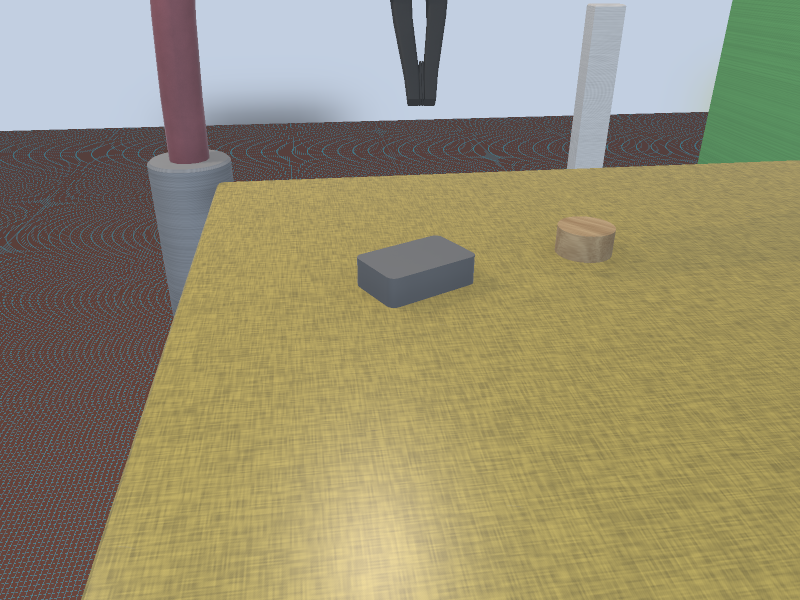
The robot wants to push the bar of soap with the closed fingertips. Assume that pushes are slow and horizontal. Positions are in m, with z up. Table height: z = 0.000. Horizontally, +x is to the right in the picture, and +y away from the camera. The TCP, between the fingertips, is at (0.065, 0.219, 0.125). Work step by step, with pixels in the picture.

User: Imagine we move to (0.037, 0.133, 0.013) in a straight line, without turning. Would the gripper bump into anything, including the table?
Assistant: Path of the gripper's tip: (421, 102) to (382, 293)
Height above the table: 0.125 m to 0.013 m
After 0.128 m, a finger hits the bar of soap at (399, 271).
Answer: Yes
